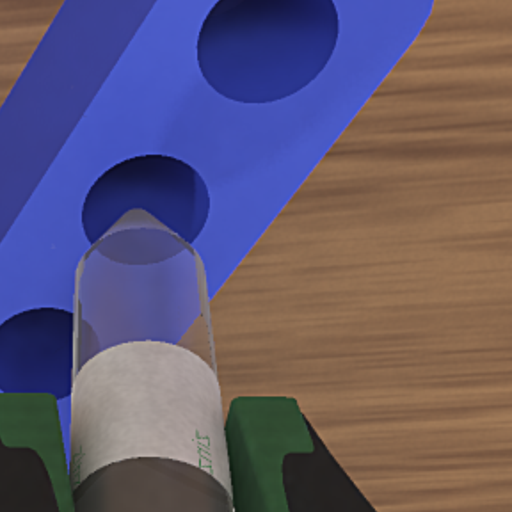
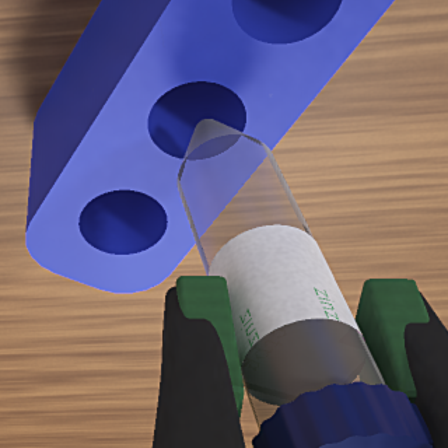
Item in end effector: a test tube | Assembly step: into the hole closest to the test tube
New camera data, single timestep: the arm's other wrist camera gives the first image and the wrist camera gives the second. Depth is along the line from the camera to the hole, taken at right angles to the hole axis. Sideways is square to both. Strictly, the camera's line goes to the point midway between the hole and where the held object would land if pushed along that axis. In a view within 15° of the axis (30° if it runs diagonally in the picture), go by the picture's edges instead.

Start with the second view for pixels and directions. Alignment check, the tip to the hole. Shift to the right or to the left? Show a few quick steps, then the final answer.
Tip at (206,128), hole at (196,122)
Gap along the axis ≈ 2.3 mm
Pushed straight in, it lands at (205,120)
Its miss has a component of 9.0 px to the right
Scale that way ≈ 6.03 px/mm
Offset = 9.0 / 6.03 = 1.5 mm
Final answer: Left
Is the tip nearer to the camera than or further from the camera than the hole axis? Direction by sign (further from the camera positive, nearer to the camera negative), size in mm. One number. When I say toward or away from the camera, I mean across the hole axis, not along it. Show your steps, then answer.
The second view: tip at (206,128), hole at (196,122)
The first view: tip at (136,221), hole at (145,211)
Let g be the gap along the axis, d the offset away from the second view's camera, and s the offset to the right in the second view
s ≈ 1.5 mm
In the second view it looks 1.3 mm out along the axis: 0.6 g + 0.8 d - 0.01 s = 1.3
In the first view it looks 0.8 mm out along the axis: 0.49 g - 0.85 d - 0.2 s = 0.8
Solving: g = 2.2 mm, d = 0.0 mm
Final answer: 0.0
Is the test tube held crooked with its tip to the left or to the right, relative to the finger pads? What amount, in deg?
Left, 7 degrees
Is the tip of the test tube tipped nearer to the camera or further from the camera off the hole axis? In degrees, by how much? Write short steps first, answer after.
If it were straight, the test tube would be seen about 37° from end-on
It's seen about 35° from end-on
Its back end leans 37 - 35 = 2° nearer to the camera, so its tip points further from the camera
Final answer: Further, 2 degrees
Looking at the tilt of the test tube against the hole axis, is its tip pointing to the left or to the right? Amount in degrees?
Left, 8 degrees
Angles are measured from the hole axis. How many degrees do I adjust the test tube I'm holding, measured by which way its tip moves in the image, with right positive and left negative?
8°
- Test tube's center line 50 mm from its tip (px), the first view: (148,481)
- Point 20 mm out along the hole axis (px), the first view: (173,287)
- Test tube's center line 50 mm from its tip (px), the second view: (292,336)
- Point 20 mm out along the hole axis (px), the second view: (206,199)
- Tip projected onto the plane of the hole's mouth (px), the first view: (133,213)
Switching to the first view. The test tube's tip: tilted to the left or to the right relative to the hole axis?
Right
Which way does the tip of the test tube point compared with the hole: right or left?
Right
